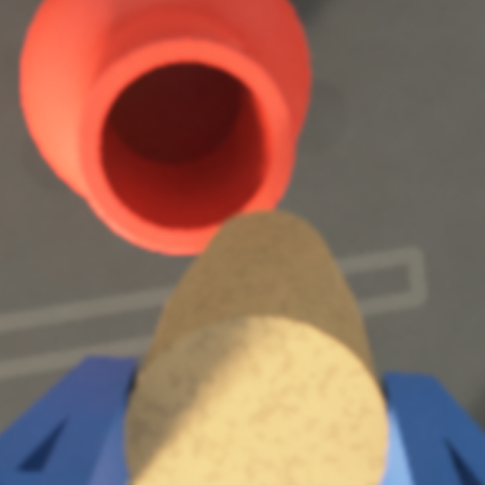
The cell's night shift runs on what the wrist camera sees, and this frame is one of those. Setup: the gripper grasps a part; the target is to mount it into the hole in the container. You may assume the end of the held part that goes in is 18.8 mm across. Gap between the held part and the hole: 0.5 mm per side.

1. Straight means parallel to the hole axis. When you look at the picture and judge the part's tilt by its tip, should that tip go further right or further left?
The tip should go further left.
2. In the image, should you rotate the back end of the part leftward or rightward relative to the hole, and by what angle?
Rightward, 8.6°
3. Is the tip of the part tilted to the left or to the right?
The tip is tilted to the right.
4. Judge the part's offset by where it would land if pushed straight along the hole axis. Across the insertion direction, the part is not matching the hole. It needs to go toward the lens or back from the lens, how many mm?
Toward the lens, 14 mm.
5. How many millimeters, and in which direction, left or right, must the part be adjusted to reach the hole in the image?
4 mm, left
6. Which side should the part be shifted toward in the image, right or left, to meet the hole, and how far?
Left, 4 mm
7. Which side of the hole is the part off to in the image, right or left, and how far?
Right, 4 mm
